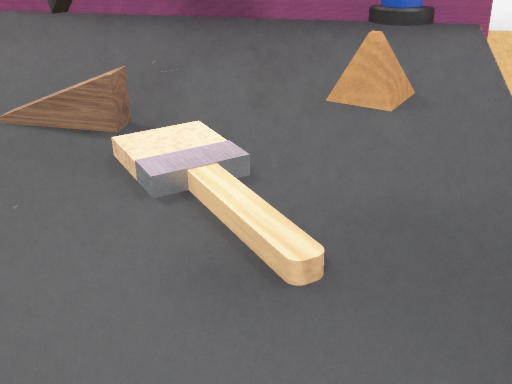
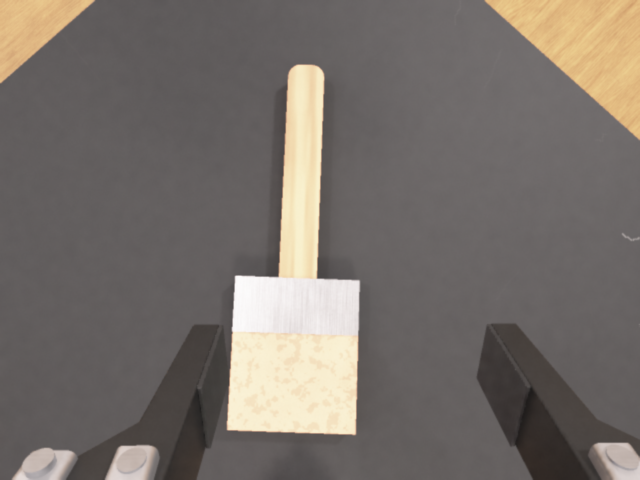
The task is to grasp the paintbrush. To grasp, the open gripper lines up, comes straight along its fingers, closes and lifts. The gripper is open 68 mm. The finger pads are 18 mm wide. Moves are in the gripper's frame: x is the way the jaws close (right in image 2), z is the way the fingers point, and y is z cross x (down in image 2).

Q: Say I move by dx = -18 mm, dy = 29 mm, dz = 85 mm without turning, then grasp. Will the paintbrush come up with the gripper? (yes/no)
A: yes

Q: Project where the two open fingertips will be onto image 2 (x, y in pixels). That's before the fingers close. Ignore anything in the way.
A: (228, 286) and (370, 286)
